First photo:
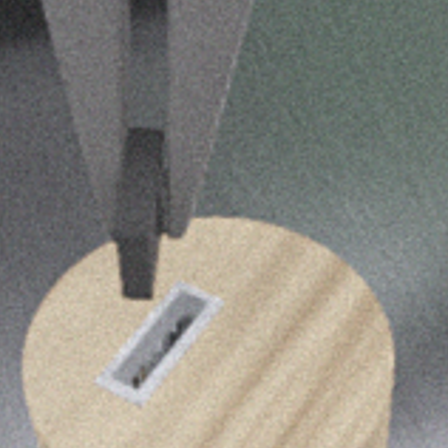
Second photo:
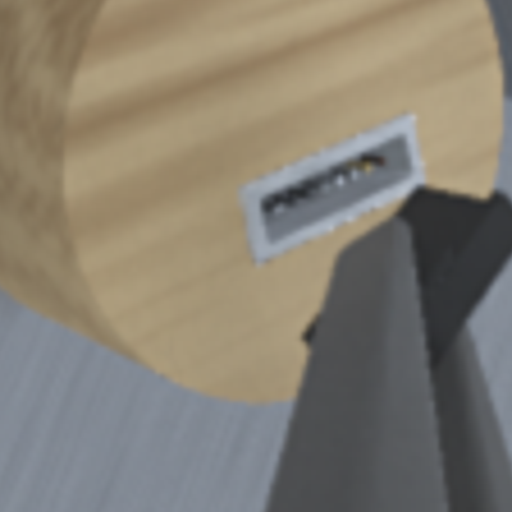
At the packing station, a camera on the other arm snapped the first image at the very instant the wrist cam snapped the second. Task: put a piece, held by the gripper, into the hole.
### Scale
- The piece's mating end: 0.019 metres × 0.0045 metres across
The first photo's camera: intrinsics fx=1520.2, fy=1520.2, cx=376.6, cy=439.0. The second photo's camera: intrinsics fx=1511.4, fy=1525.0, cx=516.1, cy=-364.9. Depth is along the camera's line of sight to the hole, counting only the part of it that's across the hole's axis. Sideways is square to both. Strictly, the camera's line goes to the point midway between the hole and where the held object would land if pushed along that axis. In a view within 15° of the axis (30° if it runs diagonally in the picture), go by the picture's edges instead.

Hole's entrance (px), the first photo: [160, 339]
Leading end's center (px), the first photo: [144, 251]
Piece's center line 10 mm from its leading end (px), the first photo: [140, 204]
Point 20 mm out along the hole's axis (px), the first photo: [149, 250]
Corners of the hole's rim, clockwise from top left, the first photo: [181, 289], [209, 302], [137, 391], [109, 377]
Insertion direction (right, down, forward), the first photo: [-0.04, 0.56, 0.83]
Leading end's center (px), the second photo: [371, 271]
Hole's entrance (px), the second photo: [339, 186]
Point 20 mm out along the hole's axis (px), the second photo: [449, 213]
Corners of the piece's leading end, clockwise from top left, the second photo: [416, 181], [440, 211], [323, 367], [297, 336]
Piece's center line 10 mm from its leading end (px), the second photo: [427, 288]
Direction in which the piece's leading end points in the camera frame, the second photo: [-0.61, 0.16, 0.77]
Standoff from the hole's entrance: 12 mm
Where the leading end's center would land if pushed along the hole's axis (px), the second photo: [310, 252]
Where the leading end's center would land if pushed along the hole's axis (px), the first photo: [150, 302]
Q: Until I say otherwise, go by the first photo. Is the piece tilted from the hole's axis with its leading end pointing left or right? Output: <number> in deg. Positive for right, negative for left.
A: -2
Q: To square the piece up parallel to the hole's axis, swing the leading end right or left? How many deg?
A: Right, 2 degrees
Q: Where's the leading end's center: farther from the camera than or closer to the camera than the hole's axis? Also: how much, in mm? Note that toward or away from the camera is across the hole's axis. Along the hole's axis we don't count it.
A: Farther, 7 mm
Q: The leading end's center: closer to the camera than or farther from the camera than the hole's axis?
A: Farther
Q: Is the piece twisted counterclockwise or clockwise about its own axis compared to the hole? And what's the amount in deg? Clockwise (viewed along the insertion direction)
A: Counterclockwise, 28 degrees
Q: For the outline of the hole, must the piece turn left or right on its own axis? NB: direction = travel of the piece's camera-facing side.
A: Left
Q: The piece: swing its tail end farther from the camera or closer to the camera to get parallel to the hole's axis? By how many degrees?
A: 0 degrees
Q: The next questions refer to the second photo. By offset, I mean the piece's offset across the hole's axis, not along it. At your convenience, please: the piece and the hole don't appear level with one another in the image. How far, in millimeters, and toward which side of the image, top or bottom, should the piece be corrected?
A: Toward the top, 7 mm
